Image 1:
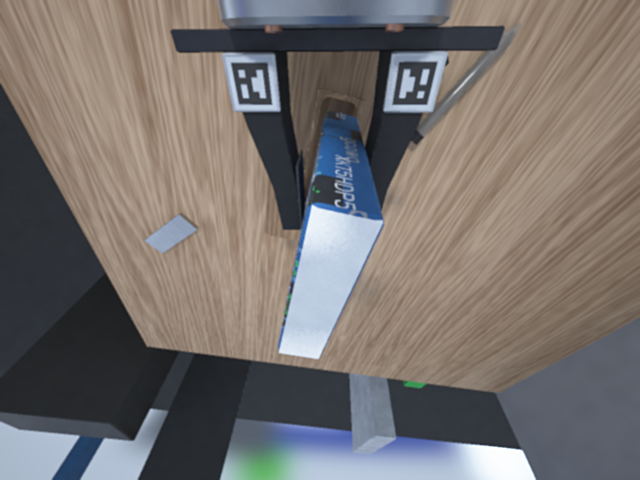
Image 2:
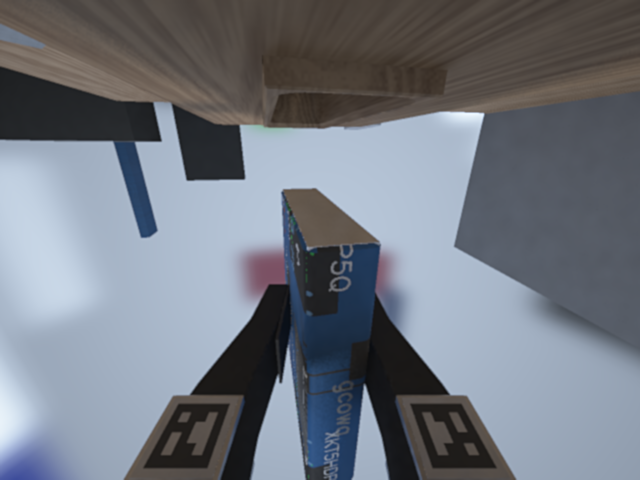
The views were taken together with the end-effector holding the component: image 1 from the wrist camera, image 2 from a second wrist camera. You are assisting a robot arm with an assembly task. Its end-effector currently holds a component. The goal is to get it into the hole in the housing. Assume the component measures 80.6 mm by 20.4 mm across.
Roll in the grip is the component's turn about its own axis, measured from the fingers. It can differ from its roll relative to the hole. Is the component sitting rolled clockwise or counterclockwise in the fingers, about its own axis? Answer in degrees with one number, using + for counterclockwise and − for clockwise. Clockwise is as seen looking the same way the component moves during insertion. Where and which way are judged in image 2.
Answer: -13

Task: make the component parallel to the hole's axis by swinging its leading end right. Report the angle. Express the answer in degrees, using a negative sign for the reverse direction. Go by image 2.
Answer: -1

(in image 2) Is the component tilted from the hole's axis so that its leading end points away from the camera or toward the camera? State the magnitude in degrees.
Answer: 0 degrees

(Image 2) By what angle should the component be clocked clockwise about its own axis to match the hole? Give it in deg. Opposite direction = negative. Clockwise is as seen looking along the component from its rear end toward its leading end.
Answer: 0

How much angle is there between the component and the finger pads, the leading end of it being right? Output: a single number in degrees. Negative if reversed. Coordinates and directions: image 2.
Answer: +1
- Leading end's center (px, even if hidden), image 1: [326, 175]
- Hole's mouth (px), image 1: [326, 160]
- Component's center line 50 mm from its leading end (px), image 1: [323, 216]
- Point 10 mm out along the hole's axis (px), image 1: [326, 165]
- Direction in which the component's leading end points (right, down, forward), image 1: [0.06, -0.64, 0.77]
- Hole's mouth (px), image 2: [311, 119]
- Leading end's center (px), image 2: [313, 206]
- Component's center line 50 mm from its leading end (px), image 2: [313, 310]
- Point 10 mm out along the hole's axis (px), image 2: [311, 150]
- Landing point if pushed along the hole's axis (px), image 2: [313, 119]
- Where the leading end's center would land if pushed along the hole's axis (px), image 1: [327, 159]
